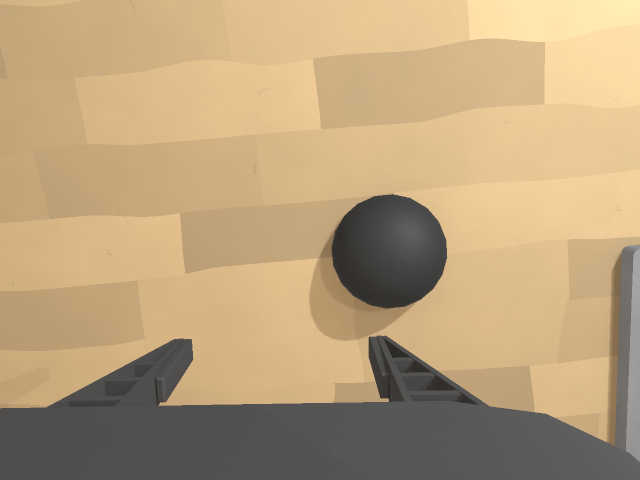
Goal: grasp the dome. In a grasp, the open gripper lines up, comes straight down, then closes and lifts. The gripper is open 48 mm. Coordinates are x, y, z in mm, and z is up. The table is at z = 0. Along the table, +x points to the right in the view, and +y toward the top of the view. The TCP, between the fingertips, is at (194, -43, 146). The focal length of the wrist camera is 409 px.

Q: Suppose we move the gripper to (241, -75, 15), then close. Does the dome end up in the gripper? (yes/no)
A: no
